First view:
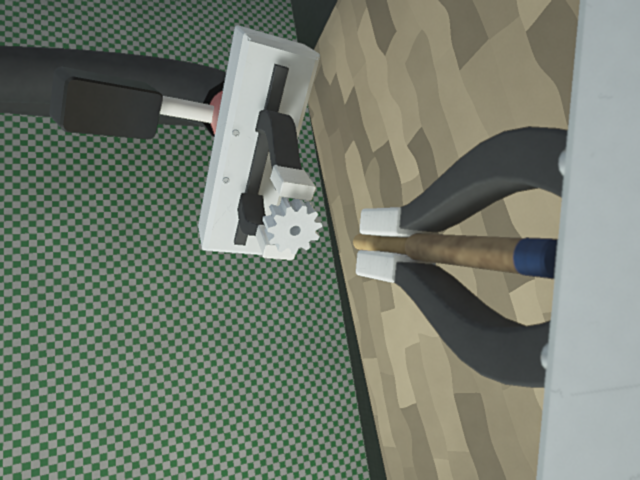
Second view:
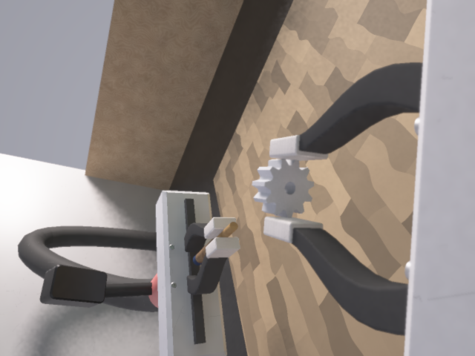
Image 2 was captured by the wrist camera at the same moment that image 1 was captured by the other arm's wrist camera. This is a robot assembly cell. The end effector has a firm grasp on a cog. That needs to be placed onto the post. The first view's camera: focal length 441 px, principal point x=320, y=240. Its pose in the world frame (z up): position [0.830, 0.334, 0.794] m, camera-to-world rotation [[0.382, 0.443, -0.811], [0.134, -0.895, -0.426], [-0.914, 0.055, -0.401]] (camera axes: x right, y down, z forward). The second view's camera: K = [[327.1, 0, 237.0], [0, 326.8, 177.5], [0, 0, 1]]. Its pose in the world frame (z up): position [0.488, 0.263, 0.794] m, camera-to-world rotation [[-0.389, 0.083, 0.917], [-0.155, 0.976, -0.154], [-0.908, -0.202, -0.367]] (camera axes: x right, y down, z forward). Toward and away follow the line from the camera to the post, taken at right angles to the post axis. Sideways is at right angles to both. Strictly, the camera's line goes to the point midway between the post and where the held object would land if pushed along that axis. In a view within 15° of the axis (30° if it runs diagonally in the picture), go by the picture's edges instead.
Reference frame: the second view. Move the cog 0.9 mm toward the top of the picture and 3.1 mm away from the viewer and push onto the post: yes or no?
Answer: No. Tilt the cog's rear end 24° toward the top of the picture and 18° away from the viewer, pivoting on its leading end. Then make that move, and push it straight on.

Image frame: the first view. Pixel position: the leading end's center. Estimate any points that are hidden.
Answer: x=295, y=230

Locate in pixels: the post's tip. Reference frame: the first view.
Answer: x=359, y=241

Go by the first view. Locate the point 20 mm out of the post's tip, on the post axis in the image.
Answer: x=336, y=239

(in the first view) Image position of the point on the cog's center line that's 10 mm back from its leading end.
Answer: x=290, y=221

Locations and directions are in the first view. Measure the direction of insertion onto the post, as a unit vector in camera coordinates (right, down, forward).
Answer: [0.44, 0.04, -0.90]

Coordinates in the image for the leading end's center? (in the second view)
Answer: x=276, y=187

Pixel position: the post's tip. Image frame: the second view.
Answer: x=233, y=225

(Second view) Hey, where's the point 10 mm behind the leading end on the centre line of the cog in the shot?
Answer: x=287, y=188

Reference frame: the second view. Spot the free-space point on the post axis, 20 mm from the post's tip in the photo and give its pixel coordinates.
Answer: x=245, y=214

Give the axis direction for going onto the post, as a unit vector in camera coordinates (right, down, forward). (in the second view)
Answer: [-0.38, 0.48, 0.79]

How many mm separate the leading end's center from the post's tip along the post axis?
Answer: 62.4 mm

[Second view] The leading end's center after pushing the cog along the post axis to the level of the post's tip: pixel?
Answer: x=232, y=229

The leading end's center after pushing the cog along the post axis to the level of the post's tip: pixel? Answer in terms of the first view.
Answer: x=356, y=234
